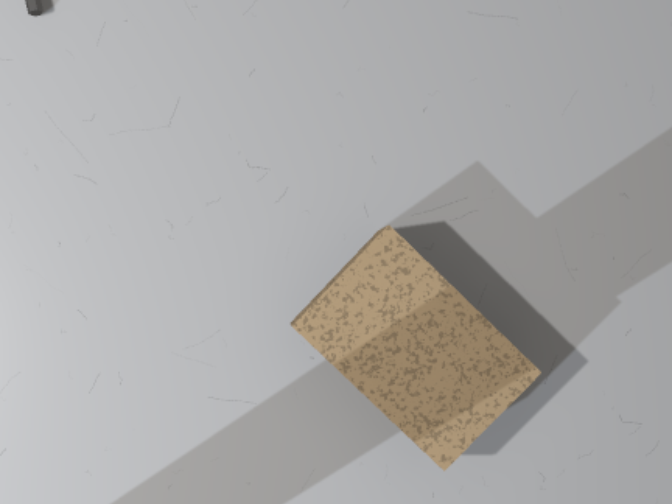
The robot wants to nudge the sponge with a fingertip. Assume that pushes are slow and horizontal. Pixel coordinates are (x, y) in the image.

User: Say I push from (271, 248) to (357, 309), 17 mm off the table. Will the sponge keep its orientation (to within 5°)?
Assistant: Yes.
